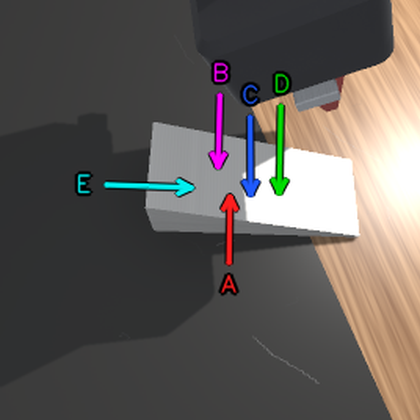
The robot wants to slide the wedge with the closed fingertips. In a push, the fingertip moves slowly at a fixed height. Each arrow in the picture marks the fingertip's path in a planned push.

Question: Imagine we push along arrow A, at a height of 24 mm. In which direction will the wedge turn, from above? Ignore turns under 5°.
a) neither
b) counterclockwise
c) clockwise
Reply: a

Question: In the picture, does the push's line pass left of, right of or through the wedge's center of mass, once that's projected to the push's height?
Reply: Through it

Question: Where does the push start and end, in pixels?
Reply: From (229, 262) to (229, 196)
